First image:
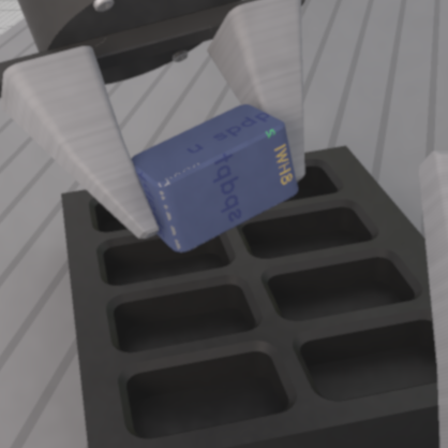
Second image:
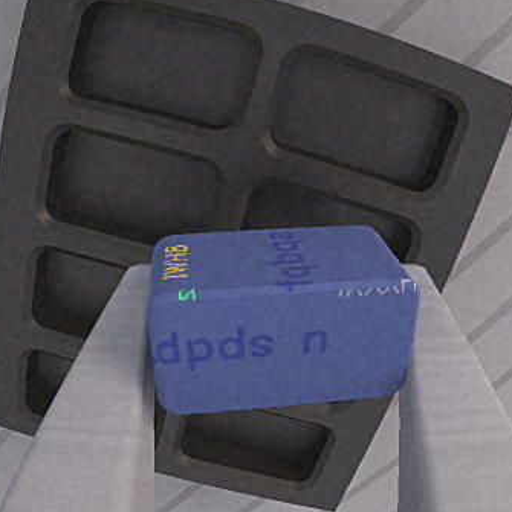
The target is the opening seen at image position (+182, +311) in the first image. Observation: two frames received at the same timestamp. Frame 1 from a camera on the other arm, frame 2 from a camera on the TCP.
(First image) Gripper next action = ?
Swing the gripped block's back end 10° right, pivoting on its leading end. Turn it 17° clockwise, as seen from its back end. Shift the gripped block 14 mm left. Then push it straight in.
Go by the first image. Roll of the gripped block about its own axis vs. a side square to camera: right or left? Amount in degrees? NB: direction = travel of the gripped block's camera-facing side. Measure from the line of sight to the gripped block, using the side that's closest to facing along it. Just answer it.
right, 22°
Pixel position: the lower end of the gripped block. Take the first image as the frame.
(223, 209)
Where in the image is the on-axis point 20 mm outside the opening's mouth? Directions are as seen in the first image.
(176, 256)
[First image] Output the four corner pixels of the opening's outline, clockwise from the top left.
(110, 299), (238, 276), (259, 324), (119, 350)
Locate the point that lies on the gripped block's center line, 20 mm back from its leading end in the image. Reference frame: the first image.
(206, 145)
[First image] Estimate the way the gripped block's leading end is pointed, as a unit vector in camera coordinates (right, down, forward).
[0.27, 0.82, 0.50]
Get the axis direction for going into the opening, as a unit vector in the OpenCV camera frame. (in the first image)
[0.10, 0.85, 0.52]
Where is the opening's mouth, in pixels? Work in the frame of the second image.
(323, 249)
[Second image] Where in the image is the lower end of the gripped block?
(268, 283)
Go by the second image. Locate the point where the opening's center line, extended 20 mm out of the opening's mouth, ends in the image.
(331, 283)
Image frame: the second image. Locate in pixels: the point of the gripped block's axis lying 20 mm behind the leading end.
(286, 347)
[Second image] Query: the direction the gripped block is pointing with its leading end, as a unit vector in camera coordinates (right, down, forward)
[-0.14, -0.49, 0.86]
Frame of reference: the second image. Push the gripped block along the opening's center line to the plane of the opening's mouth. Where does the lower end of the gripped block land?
(270, 224)
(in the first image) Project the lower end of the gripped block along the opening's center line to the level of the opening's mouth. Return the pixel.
(229, 308)
